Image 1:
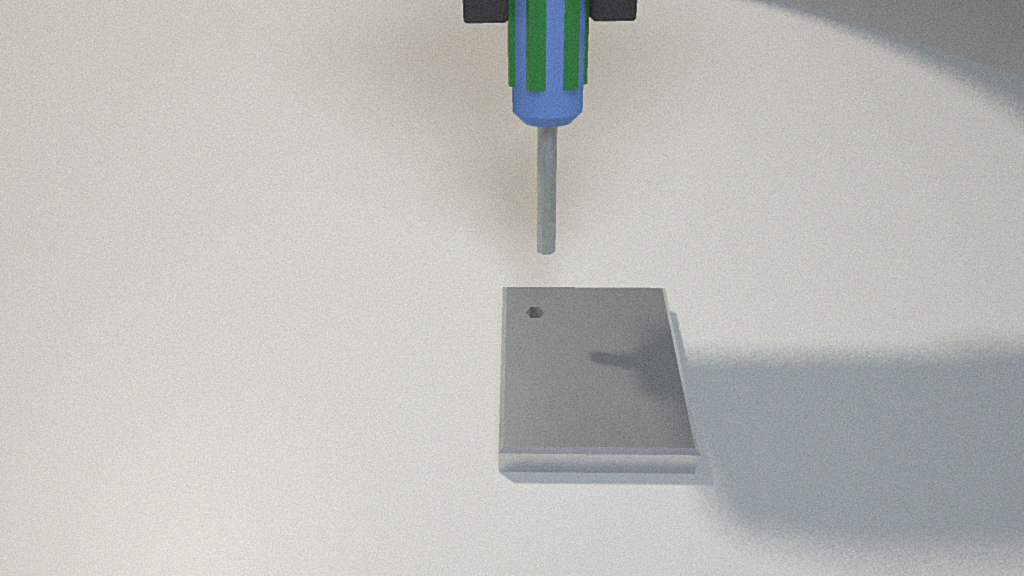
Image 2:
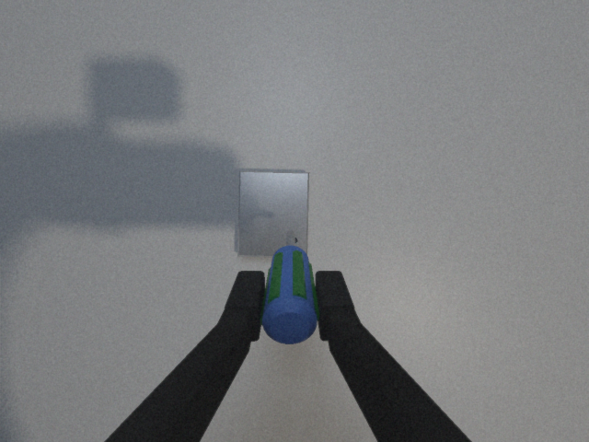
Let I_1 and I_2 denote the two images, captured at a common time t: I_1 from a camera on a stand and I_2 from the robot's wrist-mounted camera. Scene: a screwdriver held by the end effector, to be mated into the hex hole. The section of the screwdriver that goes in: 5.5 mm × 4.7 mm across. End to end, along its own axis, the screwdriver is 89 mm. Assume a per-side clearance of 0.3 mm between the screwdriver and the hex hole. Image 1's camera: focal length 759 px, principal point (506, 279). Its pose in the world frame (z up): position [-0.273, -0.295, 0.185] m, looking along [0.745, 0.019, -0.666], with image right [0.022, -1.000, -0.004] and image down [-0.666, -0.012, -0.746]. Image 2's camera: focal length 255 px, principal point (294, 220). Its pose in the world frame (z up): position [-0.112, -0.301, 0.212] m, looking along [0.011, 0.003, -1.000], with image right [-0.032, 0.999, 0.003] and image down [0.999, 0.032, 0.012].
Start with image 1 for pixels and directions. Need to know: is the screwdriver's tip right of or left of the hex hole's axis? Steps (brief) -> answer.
Tip at (546, 252), hex hole at (535, 312)
Gap along the axis ≈ 32.0 mm
Pushed straight in, it lands at (543, 328)
Its miss has a component of 8.6 px right
Scale that way ≈ 3.08 px/mm
Offset = 8.6 / 3.08 = 2.8 mm
Final answer: right

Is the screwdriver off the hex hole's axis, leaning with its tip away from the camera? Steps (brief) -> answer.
If it were straight, the screwdriver would be seen about 50° from end-on
It's seen about 68° from end-on
Its back end leans 68 - 50 = 18° away from the camera, so its tip points towards the camera
Final answer: no

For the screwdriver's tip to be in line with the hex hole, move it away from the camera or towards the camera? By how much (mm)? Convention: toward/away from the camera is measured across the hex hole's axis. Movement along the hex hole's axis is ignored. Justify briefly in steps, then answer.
Tip at (546, 252), hex hole at (535, 312)
Gap along the axis ≈ 32.0 mm
Pushed straight in, it lands at (543, 328)
Its miss has a component of 15.8 px towards the camera
Scale that way ≈ 2.17 px/mm
Offset = 15.8 / 2.17 = 7.3 mm
Final answer: away, 7.3 mm

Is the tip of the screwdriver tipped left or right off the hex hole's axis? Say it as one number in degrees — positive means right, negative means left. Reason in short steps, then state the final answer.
Tip at (546, 252)
50 mm back along its center line: (547, 78)
If it were straight, that would be at (552, 97)
The difference has a component of 5.3 px left
At about 3.88 px/mm, that's 5.3 / 3.88 = 1.4 mm
Its back end leans asin(1.4 / 50) = 2° that way, so its tip points right
Final answer: 2

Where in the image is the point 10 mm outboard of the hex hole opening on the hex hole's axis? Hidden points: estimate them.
(535, 290)

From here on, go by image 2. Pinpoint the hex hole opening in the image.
(294, 240)

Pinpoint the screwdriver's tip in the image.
(290, 233)

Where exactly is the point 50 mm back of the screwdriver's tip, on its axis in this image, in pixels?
(290, 270)

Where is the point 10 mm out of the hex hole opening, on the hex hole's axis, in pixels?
(294, 241)

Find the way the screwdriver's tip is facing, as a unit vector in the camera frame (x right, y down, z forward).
[-0.01, -0.31, 0.95]

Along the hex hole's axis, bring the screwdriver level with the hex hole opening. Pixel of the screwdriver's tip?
(291, 231)

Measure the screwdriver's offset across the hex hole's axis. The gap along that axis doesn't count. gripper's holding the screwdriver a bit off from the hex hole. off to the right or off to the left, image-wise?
to the left
